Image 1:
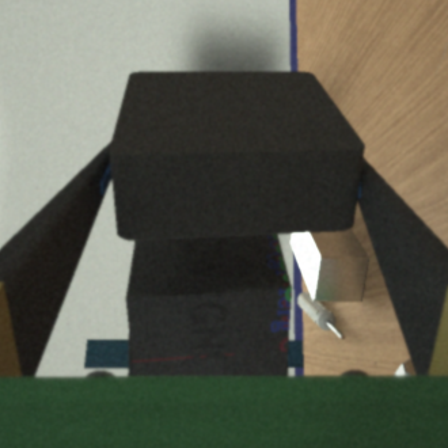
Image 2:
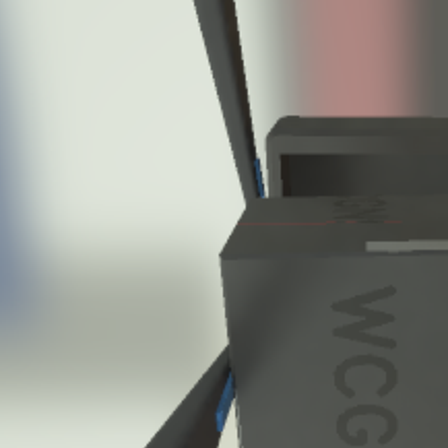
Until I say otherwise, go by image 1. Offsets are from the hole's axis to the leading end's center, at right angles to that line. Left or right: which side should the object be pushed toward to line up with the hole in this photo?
right
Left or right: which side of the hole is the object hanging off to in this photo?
left
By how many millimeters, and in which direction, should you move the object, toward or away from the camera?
4.2 mm toward the camera
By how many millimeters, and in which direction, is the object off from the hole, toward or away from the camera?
4.2 mm away from the camera
